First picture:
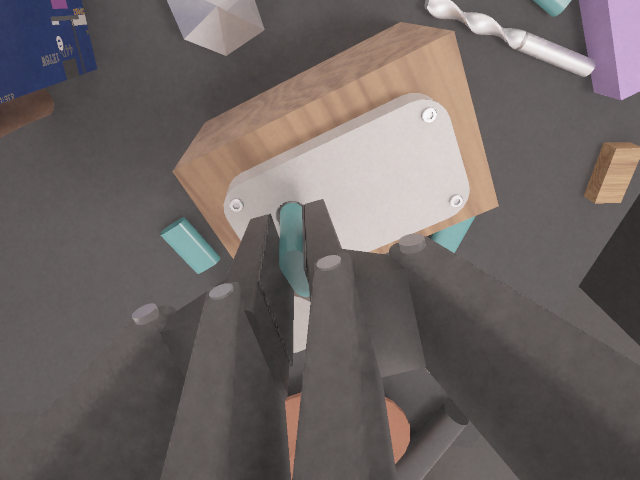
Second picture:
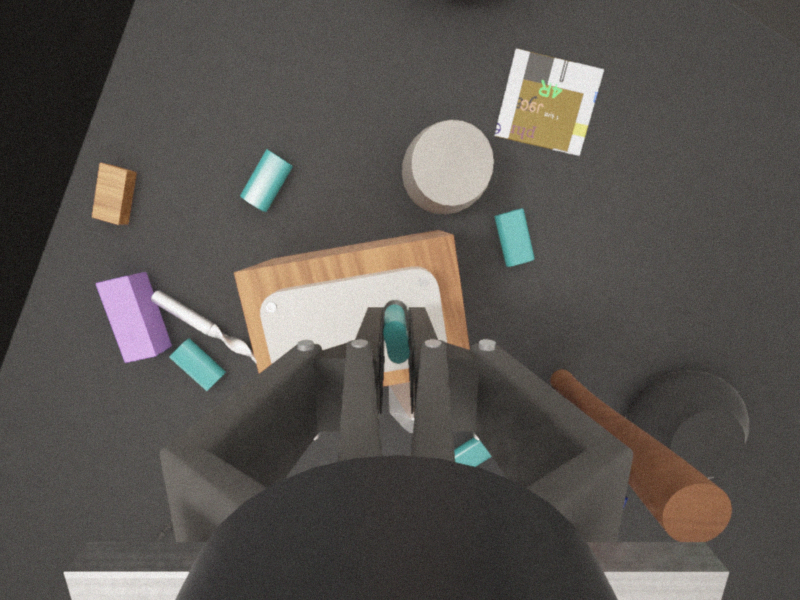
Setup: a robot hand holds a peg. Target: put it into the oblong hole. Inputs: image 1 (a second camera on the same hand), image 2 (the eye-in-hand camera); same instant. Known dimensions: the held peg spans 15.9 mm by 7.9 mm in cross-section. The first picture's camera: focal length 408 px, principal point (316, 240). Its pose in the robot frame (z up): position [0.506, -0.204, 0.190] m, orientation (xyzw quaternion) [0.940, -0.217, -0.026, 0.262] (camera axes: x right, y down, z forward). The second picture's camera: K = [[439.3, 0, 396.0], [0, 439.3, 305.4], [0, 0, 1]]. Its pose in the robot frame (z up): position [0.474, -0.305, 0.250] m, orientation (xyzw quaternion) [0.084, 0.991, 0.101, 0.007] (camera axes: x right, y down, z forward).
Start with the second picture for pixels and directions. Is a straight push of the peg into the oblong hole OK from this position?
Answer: Yes. It's lined up and straight, so slide it straight in.
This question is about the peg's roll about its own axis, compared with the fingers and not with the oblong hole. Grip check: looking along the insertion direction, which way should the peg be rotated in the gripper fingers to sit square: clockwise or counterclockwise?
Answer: Clockwise
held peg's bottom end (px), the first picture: (297, 223)
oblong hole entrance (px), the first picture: (297, 225)
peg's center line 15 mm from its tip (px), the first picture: (299, 247)
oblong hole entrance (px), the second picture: (397, 321)
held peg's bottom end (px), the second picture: (396, 323)
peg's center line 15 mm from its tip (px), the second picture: (396, 332)
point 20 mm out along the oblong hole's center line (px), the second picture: (397, 334)
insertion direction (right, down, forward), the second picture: [0.00, -0.20, 0.98]
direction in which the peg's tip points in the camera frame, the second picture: [0.00, -0.20, 0.98]
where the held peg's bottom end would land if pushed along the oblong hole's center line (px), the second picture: (396, 322)
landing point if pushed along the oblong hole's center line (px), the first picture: (297, 223)
